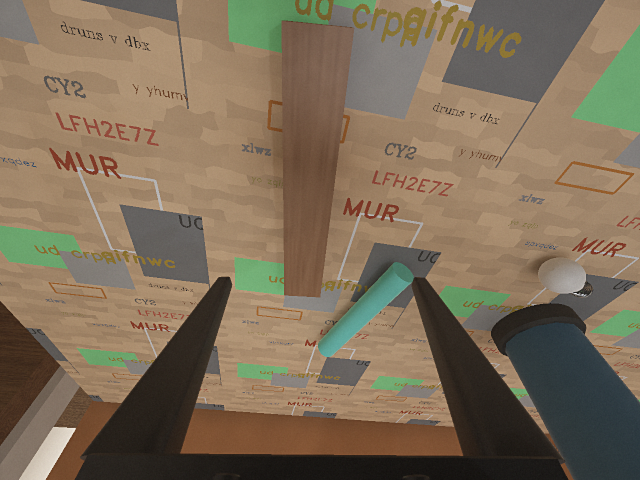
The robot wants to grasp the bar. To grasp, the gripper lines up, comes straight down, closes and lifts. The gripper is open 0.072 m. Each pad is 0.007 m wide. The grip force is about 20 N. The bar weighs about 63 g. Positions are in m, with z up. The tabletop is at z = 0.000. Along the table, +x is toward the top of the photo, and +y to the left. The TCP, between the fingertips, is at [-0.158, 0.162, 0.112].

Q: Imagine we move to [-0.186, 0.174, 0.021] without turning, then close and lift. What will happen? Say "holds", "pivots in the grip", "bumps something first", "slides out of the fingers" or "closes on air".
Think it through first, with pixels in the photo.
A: Open fingertips: [256, 212] and [355, 212]
Their height above the table: 0.021 m
Way in: clear.
Between the pads: nothing. They close 0.007 m short of it.
Answer: closes on air
